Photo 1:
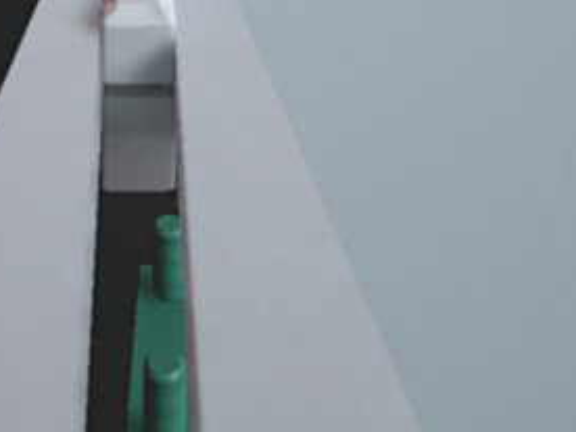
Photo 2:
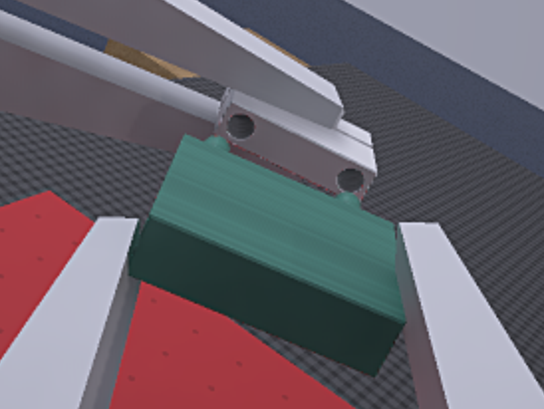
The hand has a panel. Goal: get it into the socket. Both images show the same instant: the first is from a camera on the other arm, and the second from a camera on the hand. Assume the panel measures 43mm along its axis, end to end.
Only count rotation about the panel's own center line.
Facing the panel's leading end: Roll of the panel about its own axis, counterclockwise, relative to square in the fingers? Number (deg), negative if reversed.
22

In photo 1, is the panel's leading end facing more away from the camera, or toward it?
toward

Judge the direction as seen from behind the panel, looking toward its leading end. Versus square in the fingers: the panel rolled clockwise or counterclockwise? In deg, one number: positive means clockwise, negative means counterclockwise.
22

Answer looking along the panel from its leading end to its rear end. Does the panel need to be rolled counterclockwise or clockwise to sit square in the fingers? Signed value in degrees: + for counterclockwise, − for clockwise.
-22
